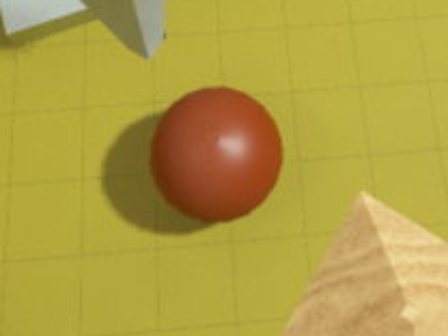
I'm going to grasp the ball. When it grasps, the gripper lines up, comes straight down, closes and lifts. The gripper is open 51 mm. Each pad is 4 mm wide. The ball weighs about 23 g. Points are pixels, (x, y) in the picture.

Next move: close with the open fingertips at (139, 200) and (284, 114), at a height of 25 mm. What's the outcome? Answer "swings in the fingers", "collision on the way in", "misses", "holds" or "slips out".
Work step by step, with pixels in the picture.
Way in: clear.
The fingers overlap it by 16 mm from their tips.
Width at the pads: 39 mm
Once gripped, the pads press on it about 10° from head-on.
Weight: about 23 g
Center of mass: (216, 153), 1 mm horizontally from the middle of where it's gripped
The pads can hold that.
Answer: holds
